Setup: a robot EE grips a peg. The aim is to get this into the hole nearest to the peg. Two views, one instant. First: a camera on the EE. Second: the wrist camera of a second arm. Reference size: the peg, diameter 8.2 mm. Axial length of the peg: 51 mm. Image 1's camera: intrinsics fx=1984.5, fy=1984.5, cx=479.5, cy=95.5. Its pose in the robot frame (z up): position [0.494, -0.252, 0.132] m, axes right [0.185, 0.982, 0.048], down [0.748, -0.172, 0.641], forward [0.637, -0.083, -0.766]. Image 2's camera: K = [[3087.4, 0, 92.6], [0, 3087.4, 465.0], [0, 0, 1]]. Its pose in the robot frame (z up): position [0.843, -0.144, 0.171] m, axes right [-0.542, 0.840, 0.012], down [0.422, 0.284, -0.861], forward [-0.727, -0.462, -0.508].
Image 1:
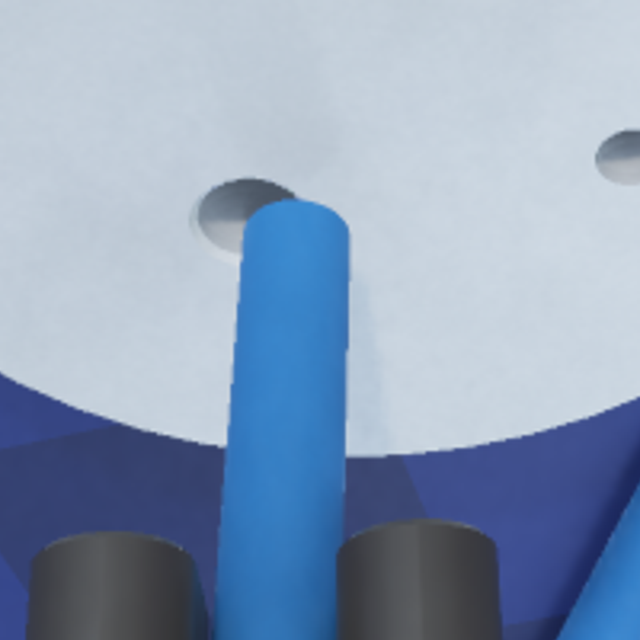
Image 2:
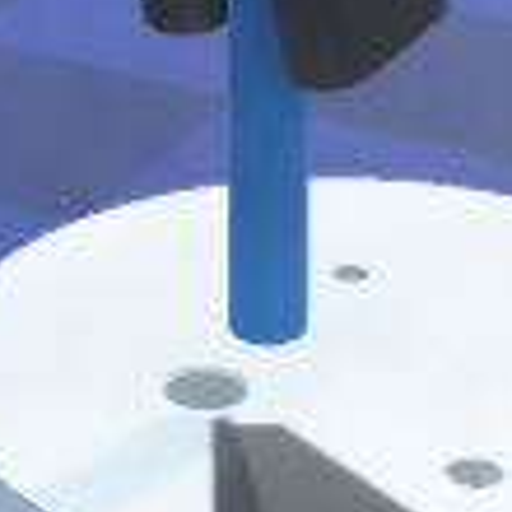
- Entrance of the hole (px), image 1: (250, 223)
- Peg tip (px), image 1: (296, 237)
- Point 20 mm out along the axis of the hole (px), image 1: (239, 412)
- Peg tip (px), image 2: (268, 326)
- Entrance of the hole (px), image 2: (205, 386)
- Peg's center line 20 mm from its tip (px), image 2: (268, 150)
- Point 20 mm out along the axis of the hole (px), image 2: (211, 213)
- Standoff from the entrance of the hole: 6.8 mm
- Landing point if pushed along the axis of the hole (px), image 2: (265, 384)
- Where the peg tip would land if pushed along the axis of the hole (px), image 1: (298, 177)
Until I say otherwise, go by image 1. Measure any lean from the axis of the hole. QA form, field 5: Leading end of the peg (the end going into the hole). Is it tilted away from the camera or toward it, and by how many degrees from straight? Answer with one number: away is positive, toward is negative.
-2°
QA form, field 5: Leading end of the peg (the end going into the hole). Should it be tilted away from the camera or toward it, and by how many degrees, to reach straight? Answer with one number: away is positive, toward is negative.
2°
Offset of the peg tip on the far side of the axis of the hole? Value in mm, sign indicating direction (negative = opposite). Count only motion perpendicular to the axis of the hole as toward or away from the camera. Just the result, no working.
-5.2
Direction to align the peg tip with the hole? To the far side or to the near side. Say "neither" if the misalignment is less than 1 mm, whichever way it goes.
Far side
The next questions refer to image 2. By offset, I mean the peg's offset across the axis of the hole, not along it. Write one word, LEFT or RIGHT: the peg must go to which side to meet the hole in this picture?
LEFT
